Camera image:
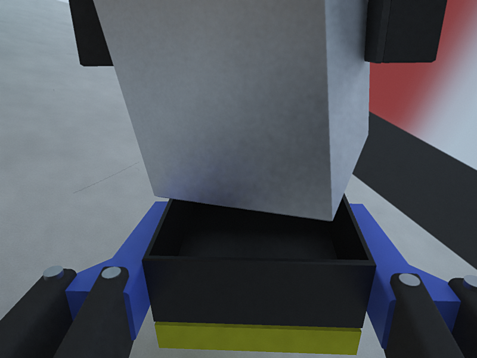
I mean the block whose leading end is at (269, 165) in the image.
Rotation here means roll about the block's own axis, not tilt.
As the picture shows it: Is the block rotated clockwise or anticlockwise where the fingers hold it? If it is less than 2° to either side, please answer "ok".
clockwise
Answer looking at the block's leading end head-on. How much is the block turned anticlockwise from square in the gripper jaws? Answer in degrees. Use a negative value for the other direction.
+24
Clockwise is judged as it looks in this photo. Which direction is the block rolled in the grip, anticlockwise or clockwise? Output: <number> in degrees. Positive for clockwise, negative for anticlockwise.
+24
